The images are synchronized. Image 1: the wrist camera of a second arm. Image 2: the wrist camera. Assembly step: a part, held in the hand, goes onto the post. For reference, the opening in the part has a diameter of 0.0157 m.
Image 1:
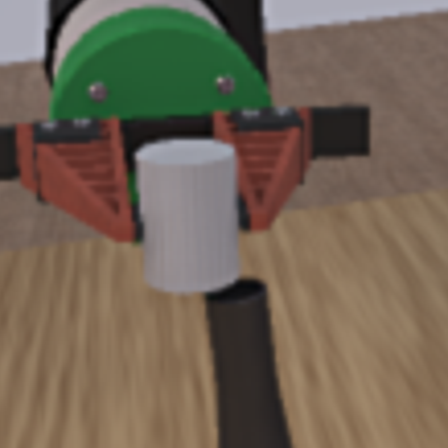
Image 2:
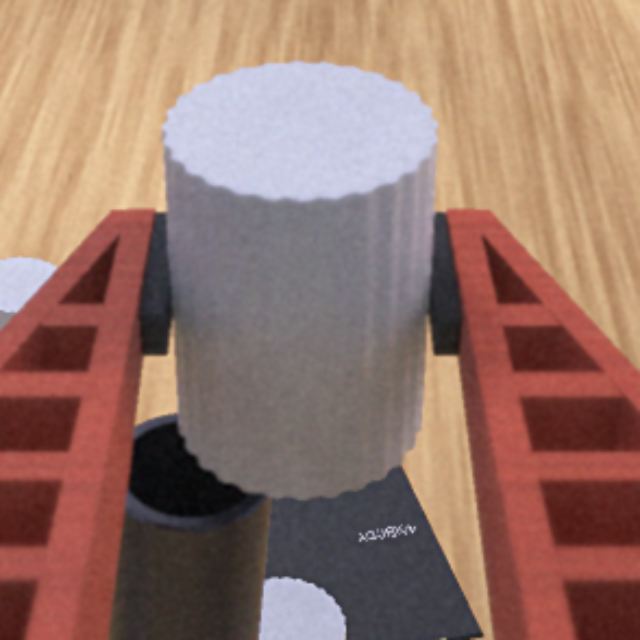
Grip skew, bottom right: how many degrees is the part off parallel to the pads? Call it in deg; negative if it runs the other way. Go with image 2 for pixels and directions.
0
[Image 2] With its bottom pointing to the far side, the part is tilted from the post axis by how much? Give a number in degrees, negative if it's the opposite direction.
1
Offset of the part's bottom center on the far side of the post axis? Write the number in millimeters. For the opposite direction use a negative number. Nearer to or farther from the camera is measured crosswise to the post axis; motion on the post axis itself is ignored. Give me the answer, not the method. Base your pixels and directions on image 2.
2
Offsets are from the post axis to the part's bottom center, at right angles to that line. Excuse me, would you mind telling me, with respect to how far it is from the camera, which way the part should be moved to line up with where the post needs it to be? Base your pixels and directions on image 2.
Nearer the camera
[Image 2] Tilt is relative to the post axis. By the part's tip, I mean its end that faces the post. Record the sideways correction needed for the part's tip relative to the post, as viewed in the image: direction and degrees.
Left, 4°
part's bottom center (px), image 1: x=192, y=275
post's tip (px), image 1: x=235, y=289
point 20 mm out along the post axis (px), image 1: x=224, y=206
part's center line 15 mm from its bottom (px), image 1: x=189, y=211
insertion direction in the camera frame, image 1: [0.09, 0.93, 0.34]
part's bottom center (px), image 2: x=300, y=411
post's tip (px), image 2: x=189, y=467
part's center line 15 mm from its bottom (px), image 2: x=300, y=269
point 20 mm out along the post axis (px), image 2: x=199, y=279
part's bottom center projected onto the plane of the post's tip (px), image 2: x=295, y=459
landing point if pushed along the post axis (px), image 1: x=195, y=298
